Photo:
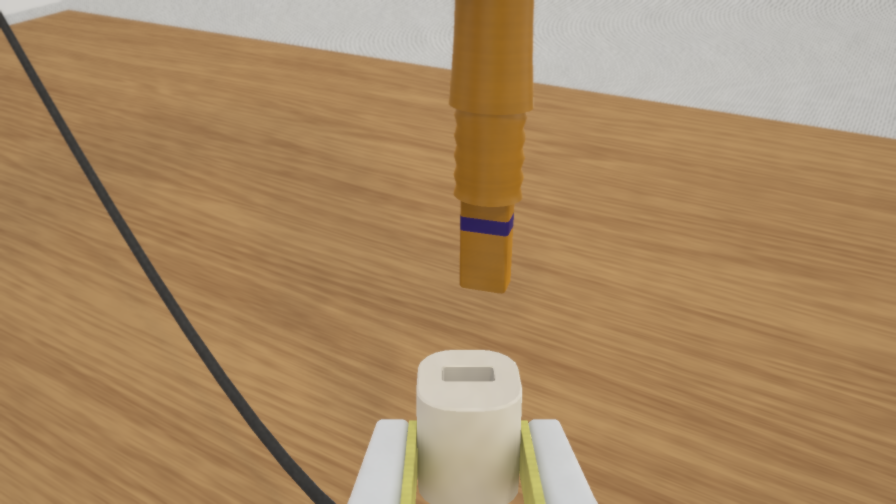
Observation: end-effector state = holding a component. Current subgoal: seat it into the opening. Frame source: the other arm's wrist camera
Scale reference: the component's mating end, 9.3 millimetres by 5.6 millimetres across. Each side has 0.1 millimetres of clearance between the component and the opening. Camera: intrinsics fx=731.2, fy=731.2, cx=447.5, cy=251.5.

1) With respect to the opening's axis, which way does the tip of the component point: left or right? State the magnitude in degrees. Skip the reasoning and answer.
1° left
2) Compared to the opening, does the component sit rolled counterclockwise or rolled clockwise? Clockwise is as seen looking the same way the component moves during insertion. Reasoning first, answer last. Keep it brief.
Across its tip, its midline runs from (463, 280) to (506, 287)
Matched to the opening, that would run from (462, 284) to (507, 284)
So it's rolled about 17° clockwise
Final answer: clockwise
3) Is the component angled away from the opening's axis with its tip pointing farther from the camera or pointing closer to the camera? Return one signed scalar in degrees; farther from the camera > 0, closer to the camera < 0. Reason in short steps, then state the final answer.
If it were straight, the component would be seen about 69° from end-on
It's seen about 60° from end-on
Its tail end leans 69 - 60 = 9° closer to the camera, so its tip points farther from the camera
Final answer: 9
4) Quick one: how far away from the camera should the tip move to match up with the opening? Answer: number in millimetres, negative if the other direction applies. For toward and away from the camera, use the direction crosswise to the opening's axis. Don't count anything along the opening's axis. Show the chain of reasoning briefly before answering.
Tip at (484, 284), opening at (468, 373)
Gap along the axis ≈ 12.3 mm
Pushed straight in, it lands at (484, 341)
Its miss has a component of 32.5 px farther from the camera
Scale that way ≈ 2.37 px/mm
Offset = 32.5 / 2.37 = 13.7 mm
Final answer: -13.7
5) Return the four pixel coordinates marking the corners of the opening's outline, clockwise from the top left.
(442, 365), (493, 365), (495, 381), (442, 381)
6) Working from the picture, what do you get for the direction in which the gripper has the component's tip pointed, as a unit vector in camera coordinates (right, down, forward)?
[0.00, 0.89, 0.46]
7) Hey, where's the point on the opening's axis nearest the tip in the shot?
(469, 311)
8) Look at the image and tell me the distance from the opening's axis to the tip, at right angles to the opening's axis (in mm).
14.0
